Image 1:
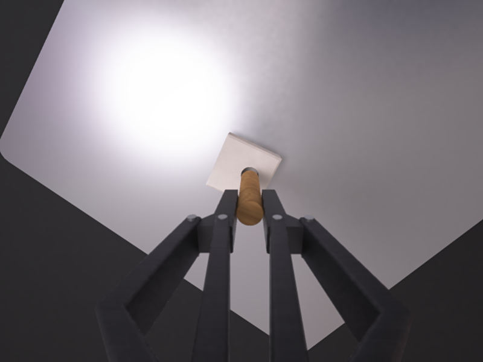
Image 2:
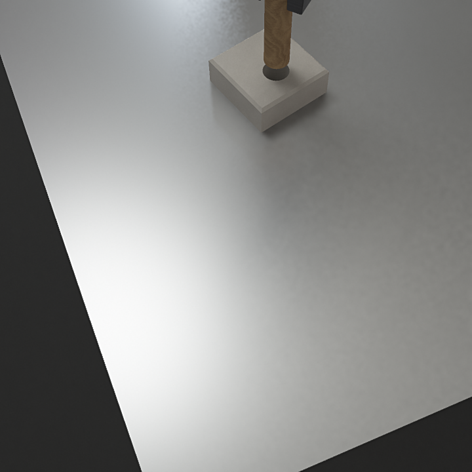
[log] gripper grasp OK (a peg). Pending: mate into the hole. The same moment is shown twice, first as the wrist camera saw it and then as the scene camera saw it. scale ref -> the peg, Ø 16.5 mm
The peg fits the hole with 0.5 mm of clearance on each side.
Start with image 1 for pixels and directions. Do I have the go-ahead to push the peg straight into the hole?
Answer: Yes. It's lined up and straight, so slide it straight in.
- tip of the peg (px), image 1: (249, 179)
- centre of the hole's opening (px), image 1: (249, 175)
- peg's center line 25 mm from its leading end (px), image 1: (249, 188)
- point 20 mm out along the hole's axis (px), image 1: (249, 181)
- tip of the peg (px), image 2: (276, 59)
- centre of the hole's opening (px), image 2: (275, 70)
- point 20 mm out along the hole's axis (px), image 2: (276, 48)
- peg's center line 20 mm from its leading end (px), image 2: (277, 35)
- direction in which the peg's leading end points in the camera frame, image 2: [0.02, 0.50, 0.87]
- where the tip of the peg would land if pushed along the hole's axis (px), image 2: (276, 70)
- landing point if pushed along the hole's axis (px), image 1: (249, 175)
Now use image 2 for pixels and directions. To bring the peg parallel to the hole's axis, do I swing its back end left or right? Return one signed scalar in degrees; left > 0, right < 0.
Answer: 0
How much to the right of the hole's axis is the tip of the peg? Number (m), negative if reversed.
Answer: 0.0001
